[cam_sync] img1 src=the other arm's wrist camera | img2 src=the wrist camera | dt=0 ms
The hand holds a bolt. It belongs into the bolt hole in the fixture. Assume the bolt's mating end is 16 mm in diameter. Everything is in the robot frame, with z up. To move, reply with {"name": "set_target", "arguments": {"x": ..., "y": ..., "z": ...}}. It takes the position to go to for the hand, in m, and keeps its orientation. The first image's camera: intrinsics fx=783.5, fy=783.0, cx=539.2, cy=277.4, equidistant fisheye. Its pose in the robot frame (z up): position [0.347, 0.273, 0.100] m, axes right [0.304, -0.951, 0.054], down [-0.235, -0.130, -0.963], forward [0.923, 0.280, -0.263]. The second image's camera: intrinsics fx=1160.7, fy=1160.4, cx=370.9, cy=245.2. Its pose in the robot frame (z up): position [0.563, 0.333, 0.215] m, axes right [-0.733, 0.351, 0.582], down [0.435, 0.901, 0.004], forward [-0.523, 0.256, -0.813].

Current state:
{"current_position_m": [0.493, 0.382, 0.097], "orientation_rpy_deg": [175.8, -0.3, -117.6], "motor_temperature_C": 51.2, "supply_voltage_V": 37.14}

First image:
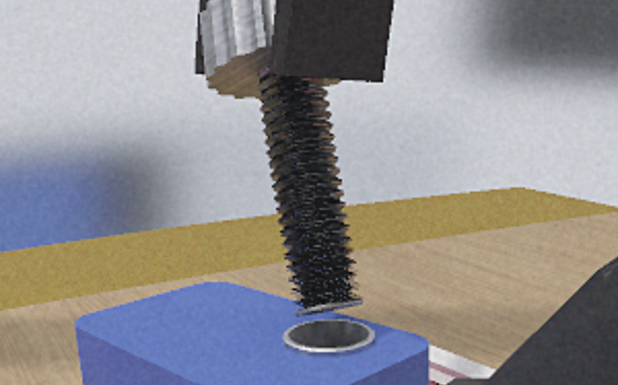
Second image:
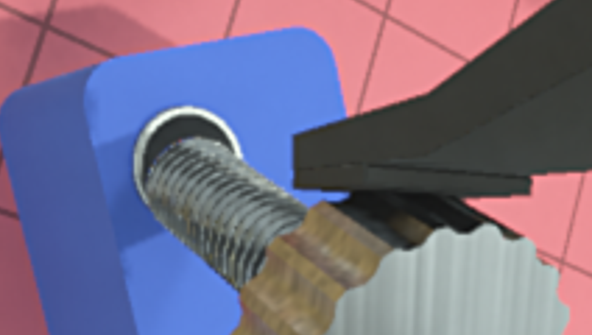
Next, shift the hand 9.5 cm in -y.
{"name": "set_target", "arguments": {"x": 0.493, "y": 0.287, "z": 0.097}}

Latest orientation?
[175.8, -0.3, -117.6]
